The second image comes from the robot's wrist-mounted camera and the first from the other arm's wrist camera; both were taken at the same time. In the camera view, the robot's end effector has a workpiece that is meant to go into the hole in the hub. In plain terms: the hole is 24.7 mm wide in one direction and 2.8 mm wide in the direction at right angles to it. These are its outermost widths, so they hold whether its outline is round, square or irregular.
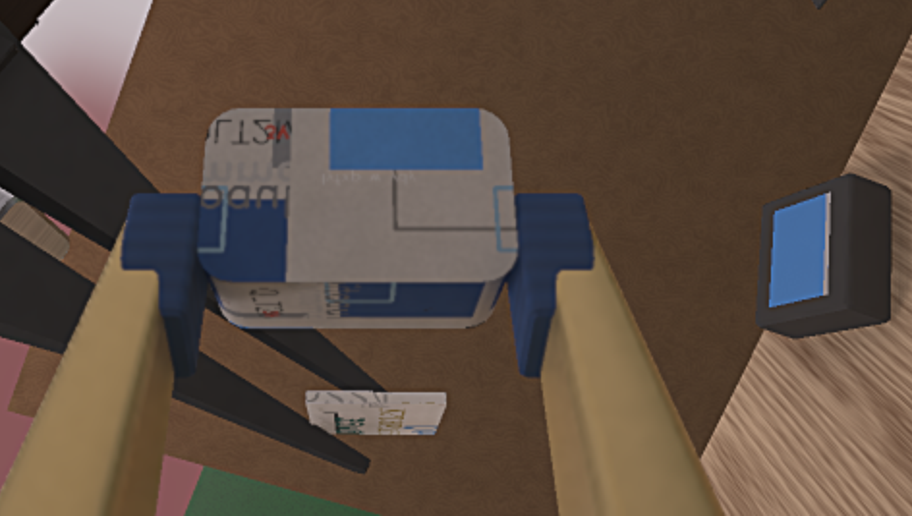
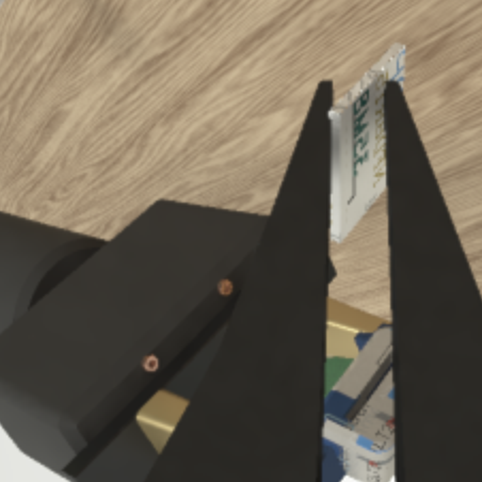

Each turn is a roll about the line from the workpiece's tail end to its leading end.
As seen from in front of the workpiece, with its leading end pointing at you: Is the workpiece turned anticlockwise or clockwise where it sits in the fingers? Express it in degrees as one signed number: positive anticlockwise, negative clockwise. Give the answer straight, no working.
30
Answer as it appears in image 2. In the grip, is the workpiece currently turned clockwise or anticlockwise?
Clockwise
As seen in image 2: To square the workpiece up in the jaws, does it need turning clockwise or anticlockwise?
Anticlockwise
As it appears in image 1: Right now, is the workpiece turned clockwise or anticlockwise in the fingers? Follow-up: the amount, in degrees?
30° anticlockwise
